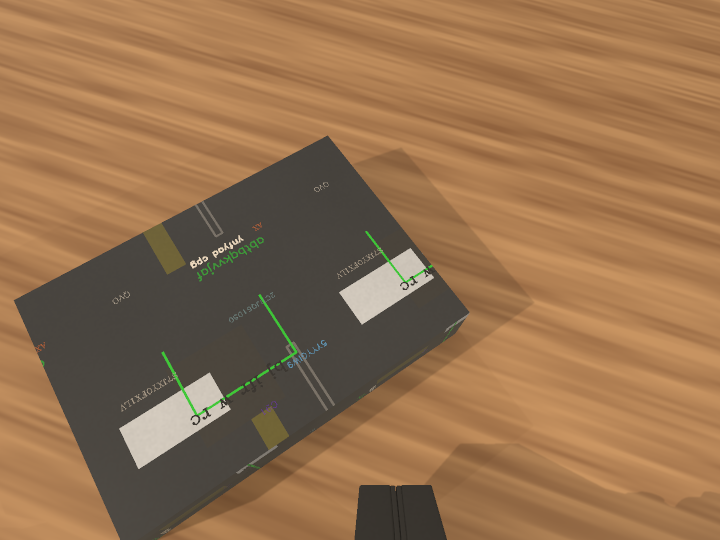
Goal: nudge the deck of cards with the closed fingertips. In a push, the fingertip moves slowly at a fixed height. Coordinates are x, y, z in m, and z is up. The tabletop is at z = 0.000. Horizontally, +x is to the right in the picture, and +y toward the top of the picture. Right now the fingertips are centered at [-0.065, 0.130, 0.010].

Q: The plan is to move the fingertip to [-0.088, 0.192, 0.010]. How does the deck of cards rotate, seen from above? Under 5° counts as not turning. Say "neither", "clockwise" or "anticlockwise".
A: anticlockwise

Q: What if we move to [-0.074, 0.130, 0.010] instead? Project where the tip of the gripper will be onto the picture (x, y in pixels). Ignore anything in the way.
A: [346, 522]

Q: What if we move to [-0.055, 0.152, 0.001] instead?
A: [428, 418]
